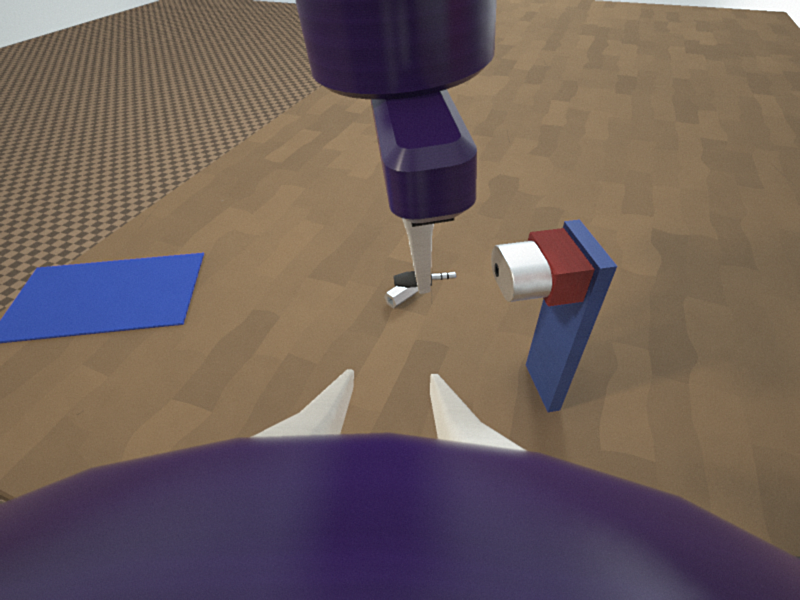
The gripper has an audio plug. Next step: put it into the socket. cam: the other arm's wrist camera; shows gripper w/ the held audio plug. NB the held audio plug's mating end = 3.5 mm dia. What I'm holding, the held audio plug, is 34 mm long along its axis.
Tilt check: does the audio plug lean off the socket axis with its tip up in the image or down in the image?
down
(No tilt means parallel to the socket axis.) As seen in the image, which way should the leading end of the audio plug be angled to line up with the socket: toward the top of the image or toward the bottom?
top
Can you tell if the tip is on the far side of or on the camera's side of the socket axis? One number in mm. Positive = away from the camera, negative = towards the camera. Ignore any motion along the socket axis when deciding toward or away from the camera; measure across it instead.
2.4
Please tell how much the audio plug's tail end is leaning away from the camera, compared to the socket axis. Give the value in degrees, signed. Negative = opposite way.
4
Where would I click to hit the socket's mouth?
[496, 270]
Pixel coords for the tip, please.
[455, 275]
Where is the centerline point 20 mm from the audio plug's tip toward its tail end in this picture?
[420, 278]
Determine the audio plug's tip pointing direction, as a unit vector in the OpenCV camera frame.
[0.99, -0.09, 0.04]
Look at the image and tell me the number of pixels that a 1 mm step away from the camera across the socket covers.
0.6
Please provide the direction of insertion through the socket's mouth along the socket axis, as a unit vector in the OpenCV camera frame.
[0.99, -0.13, 0.11]
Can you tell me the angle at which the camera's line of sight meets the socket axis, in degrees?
71
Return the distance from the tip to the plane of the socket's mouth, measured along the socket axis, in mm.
22.8
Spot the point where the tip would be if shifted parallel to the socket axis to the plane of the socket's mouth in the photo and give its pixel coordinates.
[495, 270]
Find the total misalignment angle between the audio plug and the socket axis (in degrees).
4
